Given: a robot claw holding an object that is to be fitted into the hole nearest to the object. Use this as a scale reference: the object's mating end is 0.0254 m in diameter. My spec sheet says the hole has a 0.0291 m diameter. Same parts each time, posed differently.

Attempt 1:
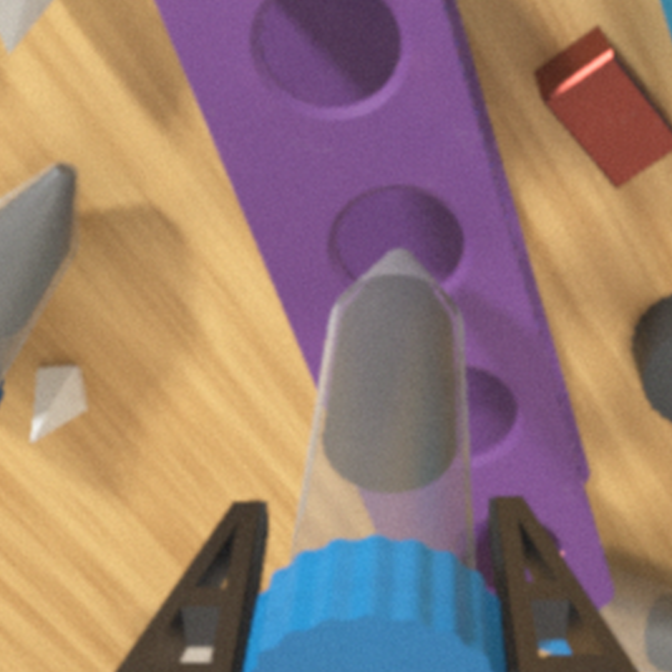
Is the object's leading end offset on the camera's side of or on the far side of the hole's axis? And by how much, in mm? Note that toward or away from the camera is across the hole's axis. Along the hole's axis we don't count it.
Camera's side, 4 mm
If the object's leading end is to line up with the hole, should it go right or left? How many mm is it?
0 mm
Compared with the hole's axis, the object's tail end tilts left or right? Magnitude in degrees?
0 deg
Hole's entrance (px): (400, 249)
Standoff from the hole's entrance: 11 mm

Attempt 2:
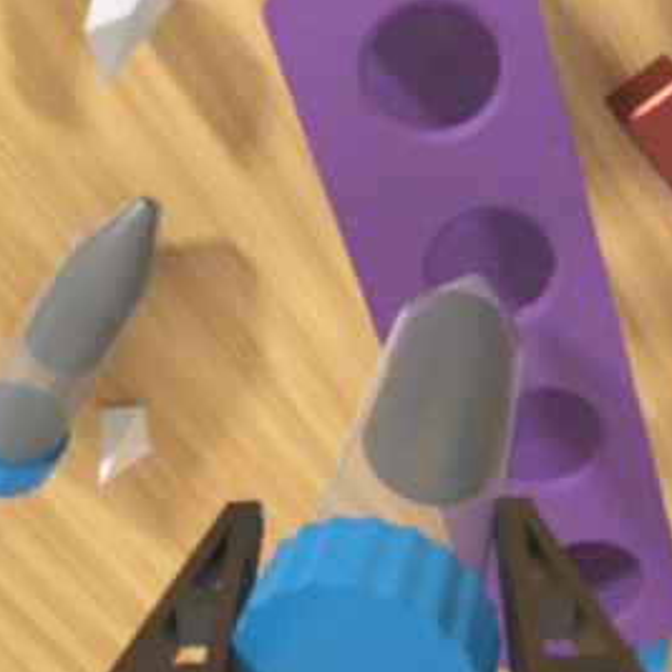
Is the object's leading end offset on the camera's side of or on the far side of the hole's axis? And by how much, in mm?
Camera's side, 6 mm
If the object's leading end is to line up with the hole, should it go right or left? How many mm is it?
Right, 5 mm
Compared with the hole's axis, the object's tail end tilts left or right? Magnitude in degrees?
Left, 13 deg
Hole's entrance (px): (494, 270)
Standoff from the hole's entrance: 15 mm
